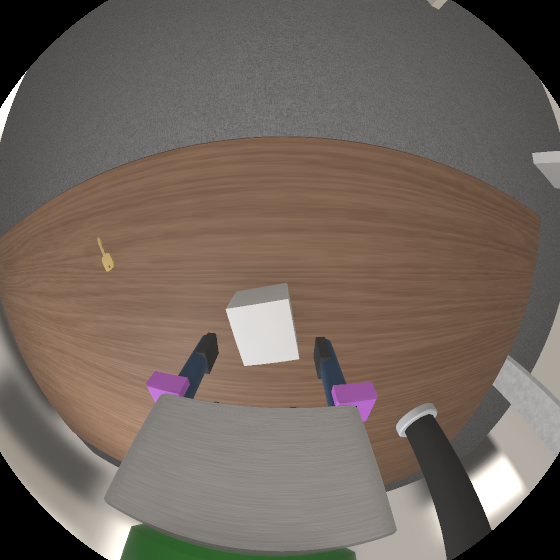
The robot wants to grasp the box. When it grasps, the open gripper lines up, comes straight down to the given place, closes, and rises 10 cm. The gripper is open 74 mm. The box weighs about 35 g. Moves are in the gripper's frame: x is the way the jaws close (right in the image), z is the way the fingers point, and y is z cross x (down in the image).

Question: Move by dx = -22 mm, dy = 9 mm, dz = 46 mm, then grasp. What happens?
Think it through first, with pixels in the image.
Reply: Open fingertips: [210, 323] and [283, 327]
Their height above the table: 21 mm
Way in: a finger hits the box at [285, 348].
Answer: A finger hits the box on the way in.

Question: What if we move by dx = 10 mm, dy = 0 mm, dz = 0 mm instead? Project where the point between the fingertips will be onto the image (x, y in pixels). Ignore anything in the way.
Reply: [278, 347]

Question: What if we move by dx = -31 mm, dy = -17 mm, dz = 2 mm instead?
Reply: [223, 323]

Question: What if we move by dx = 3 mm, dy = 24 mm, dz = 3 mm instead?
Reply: [269, 367]

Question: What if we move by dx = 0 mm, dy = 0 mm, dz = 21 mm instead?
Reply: [267, 332]
